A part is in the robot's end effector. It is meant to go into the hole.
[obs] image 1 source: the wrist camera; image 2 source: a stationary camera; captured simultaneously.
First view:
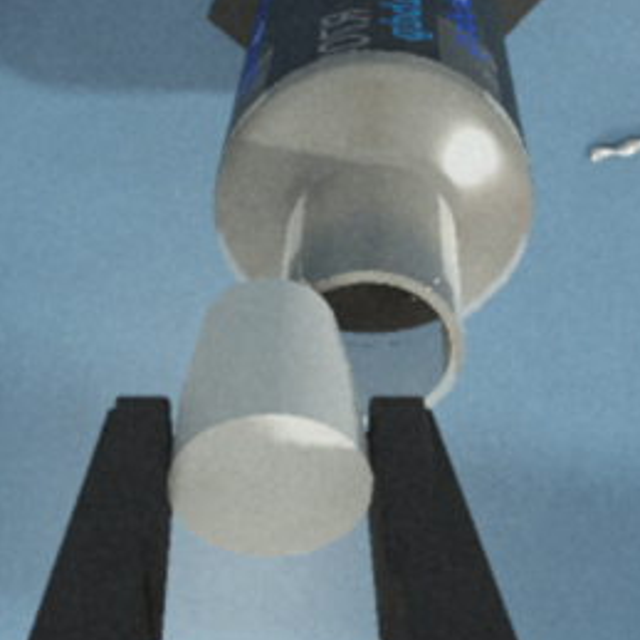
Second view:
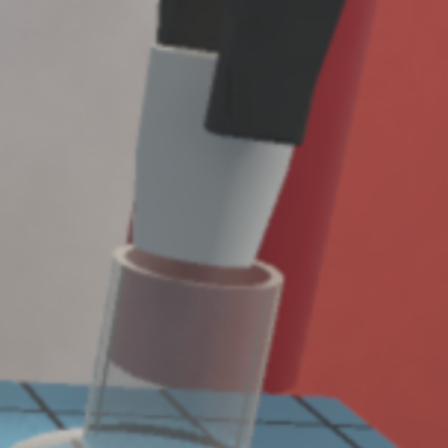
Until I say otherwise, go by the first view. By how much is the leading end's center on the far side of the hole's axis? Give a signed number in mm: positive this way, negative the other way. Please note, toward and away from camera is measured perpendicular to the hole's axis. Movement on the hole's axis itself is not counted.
-4.6
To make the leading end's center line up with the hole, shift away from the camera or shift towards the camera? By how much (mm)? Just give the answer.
Away, 4.6 mm
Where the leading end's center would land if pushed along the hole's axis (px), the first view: [271, 312]
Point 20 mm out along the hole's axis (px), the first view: [364, 468]
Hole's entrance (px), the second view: [197, 265]
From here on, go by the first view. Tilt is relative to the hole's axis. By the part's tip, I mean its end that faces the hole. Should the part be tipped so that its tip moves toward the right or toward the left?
Its tip should move toward the right.
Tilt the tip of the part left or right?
Right
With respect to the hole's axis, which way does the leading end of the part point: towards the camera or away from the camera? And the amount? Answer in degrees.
Towards, 3°
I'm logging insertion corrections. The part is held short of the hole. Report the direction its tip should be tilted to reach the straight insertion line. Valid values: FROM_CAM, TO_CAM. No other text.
FROM_CAM
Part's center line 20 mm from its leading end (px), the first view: [270, 459]
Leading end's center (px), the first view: [268, 333]
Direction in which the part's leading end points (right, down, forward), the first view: [0.00, -0.70, 0.72]
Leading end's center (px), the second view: [191, 254]
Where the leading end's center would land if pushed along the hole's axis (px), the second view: [185, 285]
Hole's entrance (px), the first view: [367, 352]
